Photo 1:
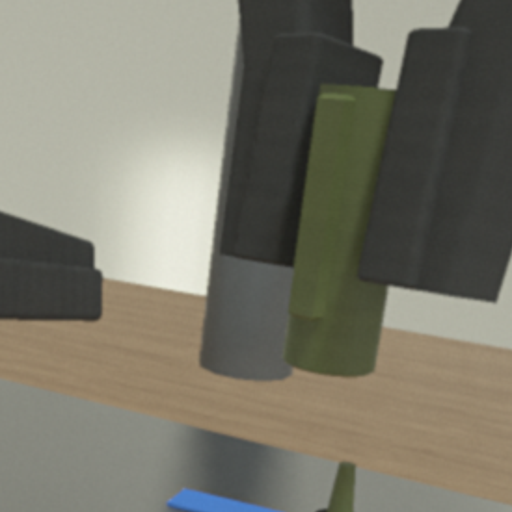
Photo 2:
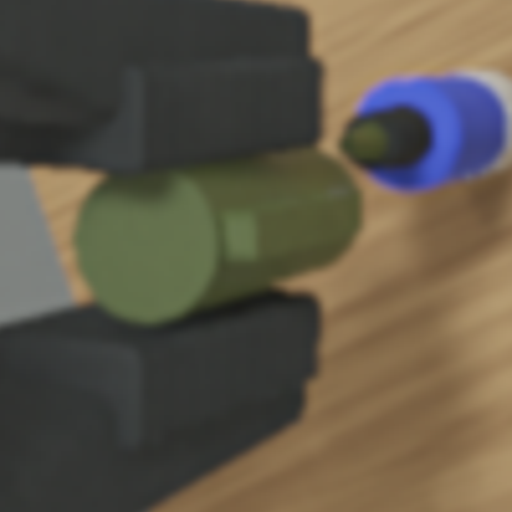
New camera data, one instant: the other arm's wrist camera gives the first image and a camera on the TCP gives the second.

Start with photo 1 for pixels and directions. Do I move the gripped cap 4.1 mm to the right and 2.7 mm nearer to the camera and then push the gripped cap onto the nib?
Yes. It's already straight, so go ahead.

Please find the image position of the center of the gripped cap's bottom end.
(327, 365)

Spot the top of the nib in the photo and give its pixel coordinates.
(347, 464)

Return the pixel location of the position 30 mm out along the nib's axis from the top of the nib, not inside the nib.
(385, 219)

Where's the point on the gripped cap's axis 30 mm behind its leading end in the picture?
(366, 115)

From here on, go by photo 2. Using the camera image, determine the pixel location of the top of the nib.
(346, 145)

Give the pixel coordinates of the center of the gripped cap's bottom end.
(303, 209)

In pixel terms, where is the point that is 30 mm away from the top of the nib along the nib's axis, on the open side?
(218, 167)

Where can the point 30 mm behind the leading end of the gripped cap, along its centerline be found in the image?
(161, 238)

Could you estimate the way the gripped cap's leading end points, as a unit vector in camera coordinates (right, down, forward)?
[0.35, -0.02, 0.94]

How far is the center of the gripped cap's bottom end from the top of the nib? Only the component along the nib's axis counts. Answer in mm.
11.4 mm

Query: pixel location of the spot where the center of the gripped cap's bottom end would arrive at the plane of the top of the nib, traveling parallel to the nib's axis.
(346, 198)

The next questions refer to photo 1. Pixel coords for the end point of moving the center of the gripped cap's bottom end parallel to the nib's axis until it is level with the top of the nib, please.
(315, 452)

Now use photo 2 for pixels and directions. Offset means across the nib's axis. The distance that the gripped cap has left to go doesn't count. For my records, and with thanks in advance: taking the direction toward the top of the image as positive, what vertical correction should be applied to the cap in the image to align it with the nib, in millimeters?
+4.8 mm

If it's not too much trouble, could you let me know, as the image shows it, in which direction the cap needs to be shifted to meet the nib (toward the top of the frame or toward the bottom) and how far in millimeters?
Toward the top of the frame, 4.8 mm
